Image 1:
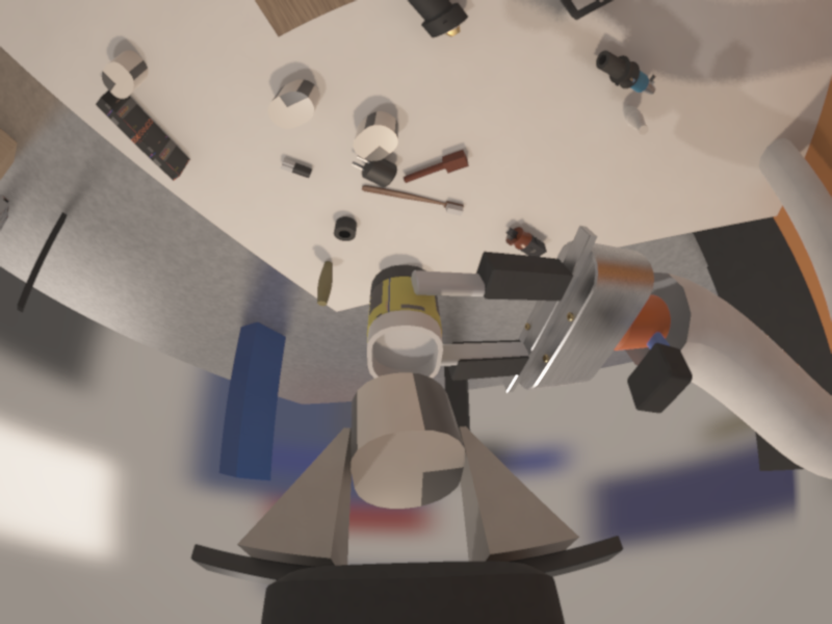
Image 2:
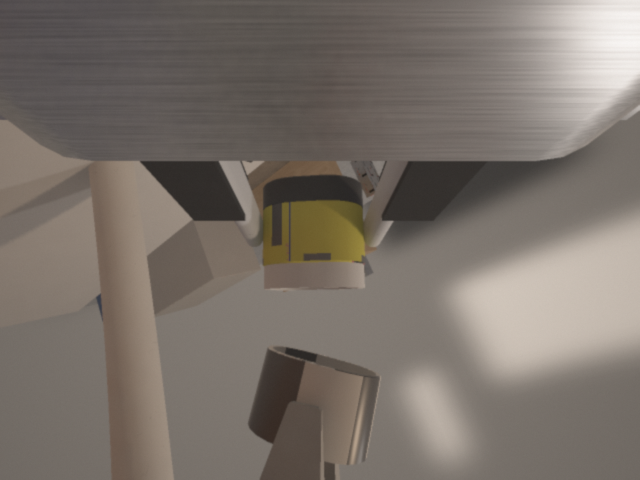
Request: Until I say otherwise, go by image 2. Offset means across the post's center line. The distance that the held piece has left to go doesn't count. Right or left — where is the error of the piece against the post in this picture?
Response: Right
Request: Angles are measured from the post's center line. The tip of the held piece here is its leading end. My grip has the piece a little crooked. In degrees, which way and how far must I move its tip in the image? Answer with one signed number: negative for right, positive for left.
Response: 15°
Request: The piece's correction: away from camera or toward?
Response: Toward the camera.
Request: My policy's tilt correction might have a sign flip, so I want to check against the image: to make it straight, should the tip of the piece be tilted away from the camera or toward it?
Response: The tip should be tilted toward the camera.
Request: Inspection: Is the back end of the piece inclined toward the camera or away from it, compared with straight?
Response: The back end is inclined 3° toward the camera.
